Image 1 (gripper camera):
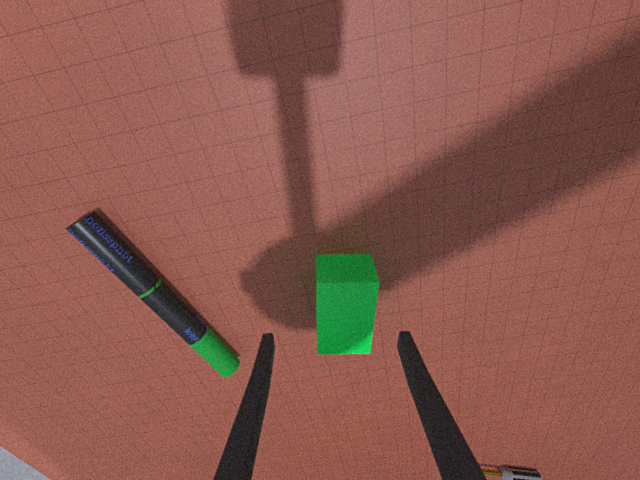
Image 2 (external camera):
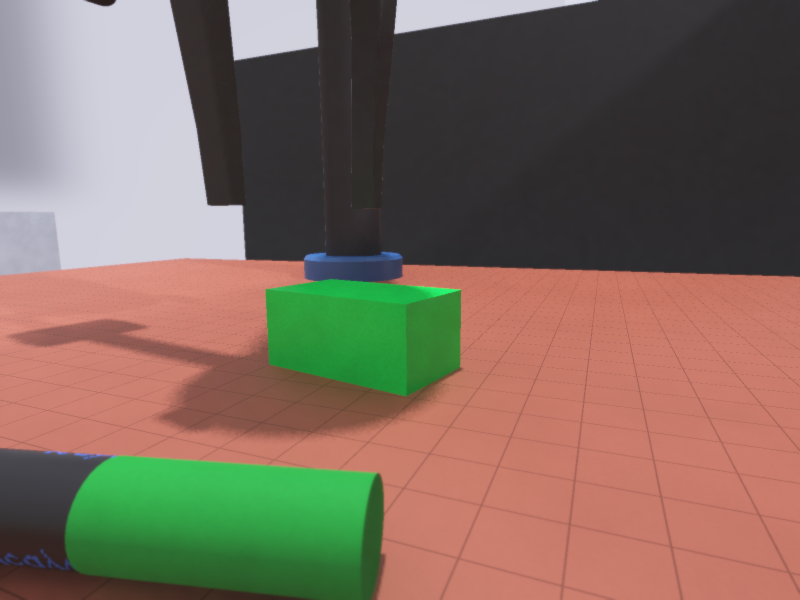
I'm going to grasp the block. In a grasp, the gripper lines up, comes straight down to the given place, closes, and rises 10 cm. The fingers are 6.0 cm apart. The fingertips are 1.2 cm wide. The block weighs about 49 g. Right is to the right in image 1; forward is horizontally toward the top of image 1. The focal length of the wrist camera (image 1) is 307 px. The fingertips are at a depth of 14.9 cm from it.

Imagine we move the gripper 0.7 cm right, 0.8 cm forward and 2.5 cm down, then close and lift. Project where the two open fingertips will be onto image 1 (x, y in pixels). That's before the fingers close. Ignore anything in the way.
(290, 294) and (401, 292)

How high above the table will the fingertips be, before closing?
3.1 cm

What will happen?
The fingers miss it, and close on air.

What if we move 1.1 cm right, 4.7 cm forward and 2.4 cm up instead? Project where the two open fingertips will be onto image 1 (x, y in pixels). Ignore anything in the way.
(287, 301) and (463, 298)

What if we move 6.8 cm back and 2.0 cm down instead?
(285, 387) and (376, 385)
